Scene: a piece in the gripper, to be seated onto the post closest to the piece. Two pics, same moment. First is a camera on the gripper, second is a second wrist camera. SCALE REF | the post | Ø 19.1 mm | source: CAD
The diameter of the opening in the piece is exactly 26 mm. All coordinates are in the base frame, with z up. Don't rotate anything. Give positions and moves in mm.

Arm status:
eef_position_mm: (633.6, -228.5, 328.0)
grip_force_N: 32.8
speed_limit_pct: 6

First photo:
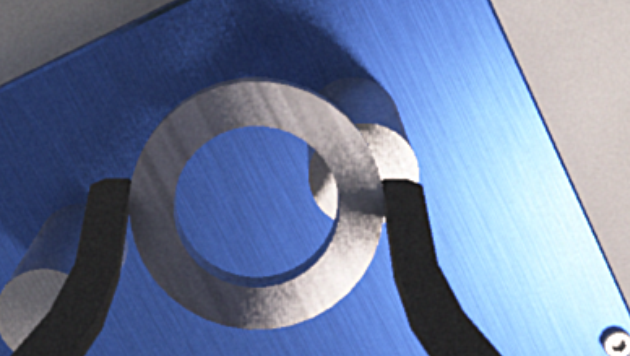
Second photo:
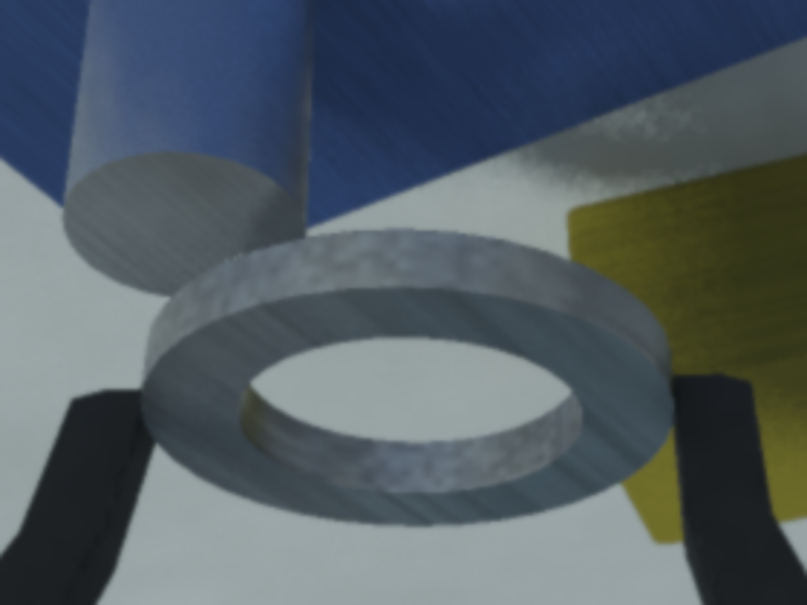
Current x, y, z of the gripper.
(633.6, -228.5, 328.0)
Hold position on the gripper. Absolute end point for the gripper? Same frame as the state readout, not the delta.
(633.6, -228.5, 328.0)
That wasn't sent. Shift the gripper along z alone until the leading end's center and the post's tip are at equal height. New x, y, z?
(633.6, -228.5, 314.0)
